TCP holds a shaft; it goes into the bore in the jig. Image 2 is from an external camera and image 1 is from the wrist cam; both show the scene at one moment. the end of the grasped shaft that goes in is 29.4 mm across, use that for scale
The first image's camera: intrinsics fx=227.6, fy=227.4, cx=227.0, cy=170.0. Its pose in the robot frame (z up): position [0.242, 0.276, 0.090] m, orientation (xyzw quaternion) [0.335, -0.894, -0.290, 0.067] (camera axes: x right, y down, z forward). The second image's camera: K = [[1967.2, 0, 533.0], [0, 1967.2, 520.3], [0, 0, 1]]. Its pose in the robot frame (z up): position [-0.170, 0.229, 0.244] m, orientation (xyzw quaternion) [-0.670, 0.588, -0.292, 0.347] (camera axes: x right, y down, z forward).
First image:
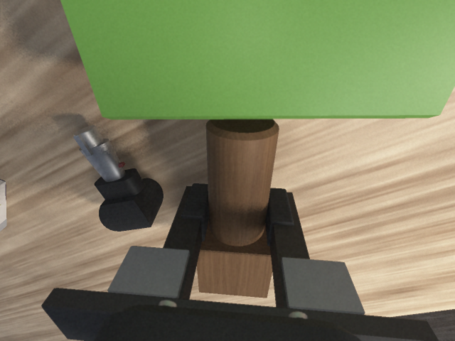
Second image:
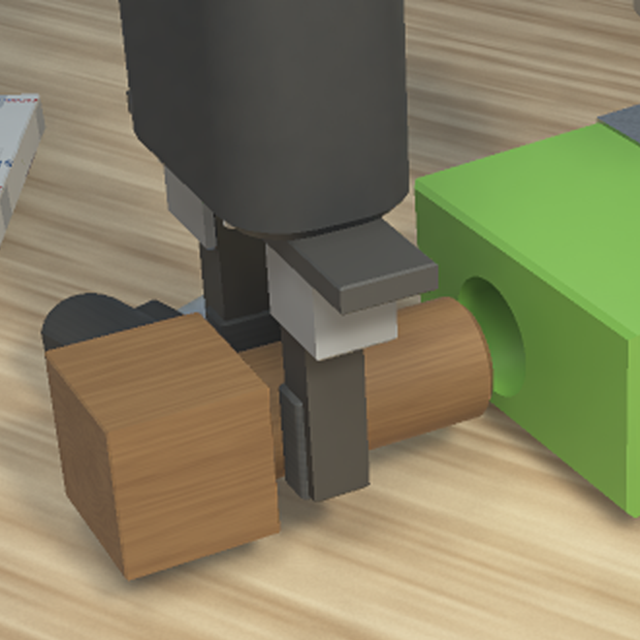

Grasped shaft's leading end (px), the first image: [242, 120]
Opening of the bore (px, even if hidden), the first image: [228, 93]
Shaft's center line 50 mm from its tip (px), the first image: [237, 213]
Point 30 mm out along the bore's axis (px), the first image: [230, 160]
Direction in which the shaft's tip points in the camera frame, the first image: [0.02, -0.84, -0.54]
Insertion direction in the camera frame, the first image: [-0.03, -0.83, -0.56]
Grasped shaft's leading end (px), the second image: [466, 355]
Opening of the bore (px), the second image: [491, 337]
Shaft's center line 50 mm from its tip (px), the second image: [272, 411]
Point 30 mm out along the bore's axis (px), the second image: [383, 375]
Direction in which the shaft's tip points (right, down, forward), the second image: [0.86, -0.29, 0.43]
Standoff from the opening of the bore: 10.3 mm
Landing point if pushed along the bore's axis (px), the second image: [503, 342]
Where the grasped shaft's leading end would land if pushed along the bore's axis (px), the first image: [242, 94]
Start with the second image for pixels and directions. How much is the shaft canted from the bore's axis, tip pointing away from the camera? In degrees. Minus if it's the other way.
-1
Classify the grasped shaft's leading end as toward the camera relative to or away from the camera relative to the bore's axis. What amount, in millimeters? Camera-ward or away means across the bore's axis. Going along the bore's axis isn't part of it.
Toward, 5.2 mm
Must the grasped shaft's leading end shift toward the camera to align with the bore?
No
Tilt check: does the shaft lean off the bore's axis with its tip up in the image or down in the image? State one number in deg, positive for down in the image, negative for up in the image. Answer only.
3
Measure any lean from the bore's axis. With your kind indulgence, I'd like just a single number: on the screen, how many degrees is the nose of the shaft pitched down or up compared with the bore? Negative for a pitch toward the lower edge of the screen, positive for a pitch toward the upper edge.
-3°
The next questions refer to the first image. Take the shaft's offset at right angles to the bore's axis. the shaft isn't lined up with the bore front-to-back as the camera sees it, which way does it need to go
back, away from the camera
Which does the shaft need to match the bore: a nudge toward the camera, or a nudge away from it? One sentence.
It needs a nudge away from the camera.
